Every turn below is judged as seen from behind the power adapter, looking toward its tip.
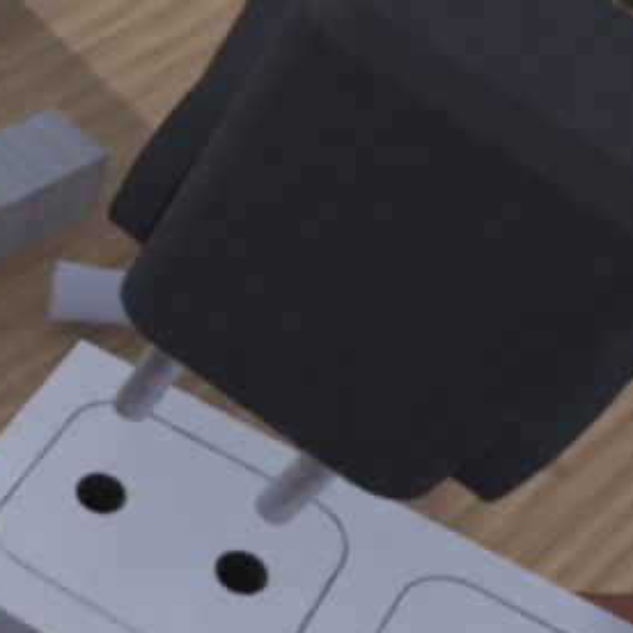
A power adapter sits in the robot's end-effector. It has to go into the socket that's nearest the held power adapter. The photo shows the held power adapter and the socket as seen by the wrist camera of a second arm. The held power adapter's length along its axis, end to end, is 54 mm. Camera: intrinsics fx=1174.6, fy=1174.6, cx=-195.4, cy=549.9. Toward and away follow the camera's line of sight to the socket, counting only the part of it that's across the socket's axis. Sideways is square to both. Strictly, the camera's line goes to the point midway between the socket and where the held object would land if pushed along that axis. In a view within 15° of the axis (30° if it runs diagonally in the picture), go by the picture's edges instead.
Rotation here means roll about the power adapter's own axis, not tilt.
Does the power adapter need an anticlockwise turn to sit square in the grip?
no
